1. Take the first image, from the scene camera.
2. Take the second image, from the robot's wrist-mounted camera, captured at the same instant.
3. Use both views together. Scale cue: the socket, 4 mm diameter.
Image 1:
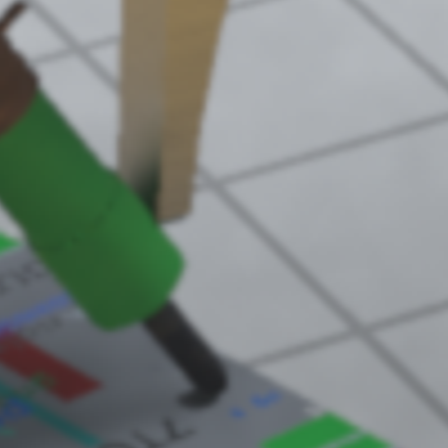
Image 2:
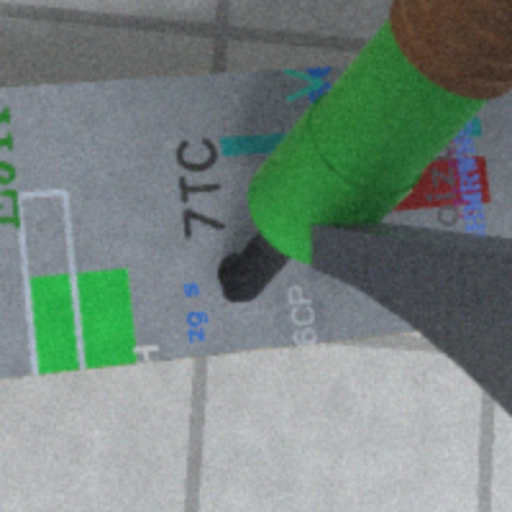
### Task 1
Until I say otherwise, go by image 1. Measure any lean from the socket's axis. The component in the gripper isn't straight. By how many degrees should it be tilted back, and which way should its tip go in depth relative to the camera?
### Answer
8°, tip toward the camera
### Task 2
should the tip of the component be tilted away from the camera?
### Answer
no
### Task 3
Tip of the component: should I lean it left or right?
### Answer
Left.
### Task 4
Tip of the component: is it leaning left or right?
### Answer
Right.
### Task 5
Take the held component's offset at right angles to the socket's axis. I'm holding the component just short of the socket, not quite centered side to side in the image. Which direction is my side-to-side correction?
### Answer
Leftward.
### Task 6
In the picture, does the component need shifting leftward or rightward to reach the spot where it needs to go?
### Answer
It needs shifting leftward.
